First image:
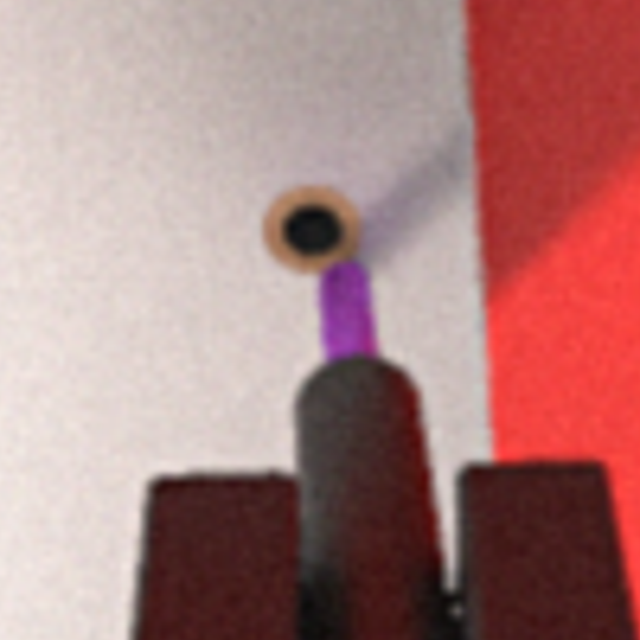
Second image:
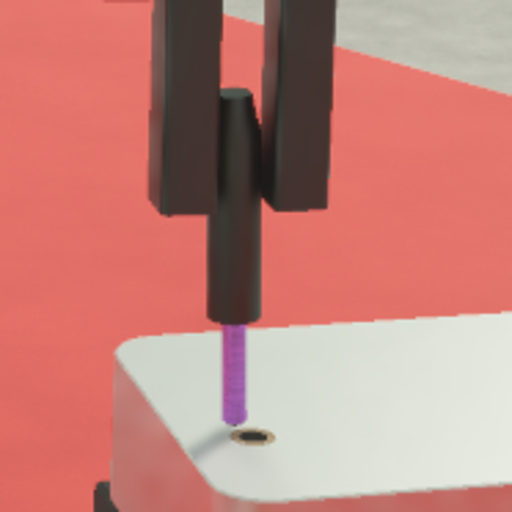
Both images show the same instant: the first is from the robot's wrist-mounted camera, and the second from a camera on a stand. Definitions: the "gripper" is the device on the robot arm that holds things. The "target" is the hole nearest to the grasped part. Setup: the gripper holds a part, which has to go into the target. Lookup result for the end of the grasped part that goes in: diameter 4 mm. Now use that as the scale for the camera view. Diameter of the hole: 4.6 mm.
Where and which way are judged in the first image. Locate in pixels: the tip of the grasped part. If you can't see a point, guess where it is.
[343, 281]

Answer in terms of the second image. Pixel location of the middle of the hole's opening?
[252, 437]

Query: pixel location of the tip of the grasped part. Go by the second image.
[234, 422]

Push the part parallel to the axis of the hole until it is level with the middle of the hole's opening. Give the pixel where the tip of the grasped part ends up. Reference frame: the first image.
[343, 274]

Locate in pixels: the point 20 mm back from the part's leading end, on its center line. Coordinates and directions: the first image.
[359, 426]

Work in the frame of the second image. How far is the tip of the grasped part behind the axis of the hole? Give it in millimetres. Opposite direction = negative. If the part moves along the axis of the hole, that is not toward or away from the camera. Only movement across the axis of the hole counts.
3

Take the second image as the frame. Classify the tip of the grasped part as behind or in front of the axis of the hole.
Behind

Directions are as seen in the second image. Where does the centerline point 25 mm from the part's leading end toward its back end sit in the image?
[234, 273]

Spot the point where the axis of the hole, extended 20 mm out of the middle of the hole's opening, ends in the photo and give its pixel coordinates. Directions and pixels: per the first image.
[311, 371]

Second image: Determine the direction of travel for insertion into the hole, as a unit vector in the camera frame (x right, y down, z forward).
[-0.02, 0.96, 0.28]

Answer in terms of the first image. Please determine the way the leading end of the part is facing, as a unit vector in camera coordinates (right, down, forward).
[-0.03, -0.52, 0.85]

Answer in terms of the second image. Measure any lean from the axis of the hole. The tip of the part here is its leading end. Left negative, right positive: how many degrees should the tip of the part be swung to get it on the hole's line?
-2°

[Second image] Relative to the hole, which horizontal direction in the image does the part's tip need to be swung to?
Left

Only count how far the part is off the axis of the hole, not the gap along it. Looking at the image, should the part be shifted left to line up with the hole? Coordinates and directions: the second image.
No

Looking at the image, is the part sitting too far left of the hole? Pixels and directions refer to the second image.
Yes

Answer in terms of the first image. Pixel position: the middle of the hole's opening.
[312, 230]

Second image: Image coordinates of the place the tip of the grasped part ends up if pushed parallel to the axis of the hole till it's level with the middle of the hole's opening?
[234, 428]
